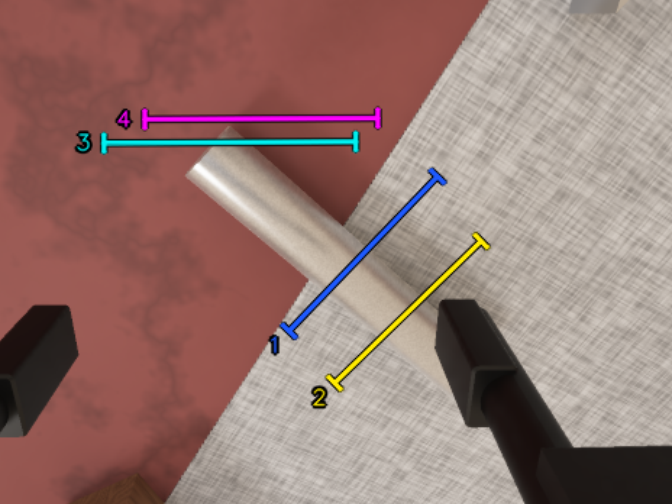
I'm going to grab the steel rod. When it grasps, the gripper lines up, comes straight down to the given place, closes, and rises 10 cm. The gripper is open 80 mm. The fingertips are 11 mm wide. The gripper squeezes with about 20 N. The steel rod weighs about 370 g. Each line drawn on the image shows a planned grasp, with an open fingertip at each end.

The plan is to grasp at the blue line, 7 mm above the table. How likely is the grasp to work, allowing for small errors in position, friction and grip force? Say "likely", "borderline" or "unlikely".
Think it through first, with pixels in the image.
Open fingertips: (289, 331) and (437, 176)
Way in: clear.
The fingers overlap it by 14 mm from their tips.
Width at the pads: 21 mm
Once gripped, the pads press on it head-on.
Weight: about 370 g
Center of mass: (348, 272), 1 mm horizontally from the middle of where it's gripped
The pads can hold that.
Answer: likely
